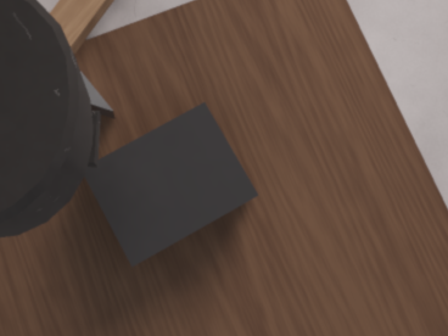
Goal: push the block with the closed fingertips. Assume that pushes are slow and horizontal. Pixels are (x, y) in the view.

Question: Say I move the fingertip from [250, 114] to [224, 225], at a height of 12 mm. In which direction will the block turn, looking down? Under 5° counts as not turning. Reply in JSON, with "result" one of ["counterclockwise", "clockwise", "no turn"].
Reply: {"result": "clockwise"}
